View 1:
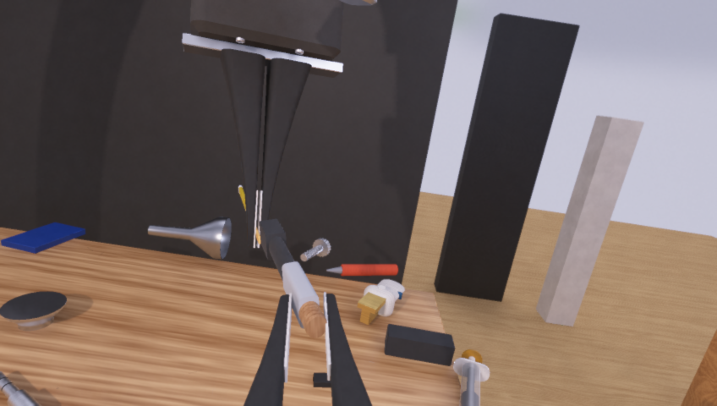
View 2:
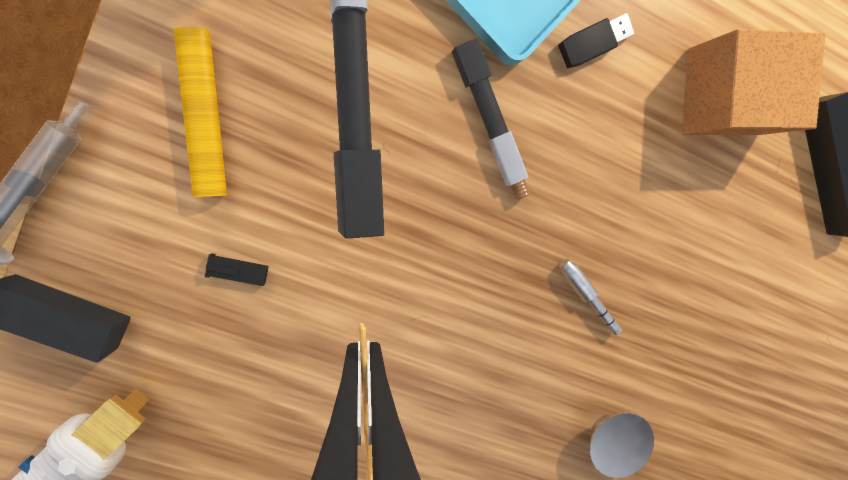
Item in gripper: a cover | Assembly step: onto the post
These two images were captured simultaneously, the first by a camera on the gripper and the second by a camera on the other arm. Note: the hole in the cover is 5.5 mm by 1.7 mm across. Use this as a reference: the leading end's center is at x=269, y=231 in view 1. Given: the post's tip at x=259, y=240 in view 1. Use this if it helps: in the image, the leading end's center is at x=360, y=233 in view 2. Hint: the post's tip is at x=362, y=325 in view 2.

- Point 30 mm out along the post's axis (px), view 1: x=267, y=262
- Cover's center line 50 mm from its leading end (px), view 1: x=290, y=275
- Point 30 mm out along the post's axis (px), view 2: x=357, y=223
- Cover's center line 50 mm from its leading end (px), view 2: x=348, y=19
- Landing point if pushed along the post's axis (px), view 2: x=365, y=346
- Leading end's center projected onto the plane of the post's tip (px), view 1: x=260, y=212
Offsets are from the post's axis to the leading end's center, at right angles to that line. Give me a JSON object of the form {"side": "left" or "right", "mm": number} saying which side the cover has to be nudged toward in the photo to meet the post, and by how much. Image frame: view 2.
{"side": "left", "mm": 0.7}
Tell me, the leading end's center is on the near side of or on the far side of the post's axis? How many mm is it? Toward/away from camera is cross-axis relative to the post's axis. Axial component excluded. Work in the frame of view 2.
Near side, 17.7 mm
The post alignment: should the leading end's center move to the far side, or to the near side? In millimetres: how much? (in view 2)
Far side, 17.7 mm
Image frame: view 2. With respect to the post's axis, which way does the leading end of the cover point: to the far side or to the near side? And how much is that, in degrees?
Far side, 1°
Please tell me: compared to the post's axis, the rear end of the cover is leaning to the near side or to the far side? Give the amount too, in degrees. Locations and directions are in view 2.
Near side, 1°
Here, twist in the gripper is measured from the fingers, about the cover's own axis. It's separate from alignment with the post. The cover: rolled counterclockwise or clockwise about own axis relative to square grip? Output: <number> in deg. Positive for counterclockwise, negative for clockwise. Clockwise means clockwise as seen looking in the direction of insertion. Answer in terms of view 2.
+3
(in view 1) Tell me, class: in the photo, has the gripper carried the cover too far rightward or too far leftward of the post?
It has carried it too far rightward.
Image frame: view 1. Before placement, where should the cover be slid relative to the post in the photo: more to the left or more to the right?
It should be slid more to the left.
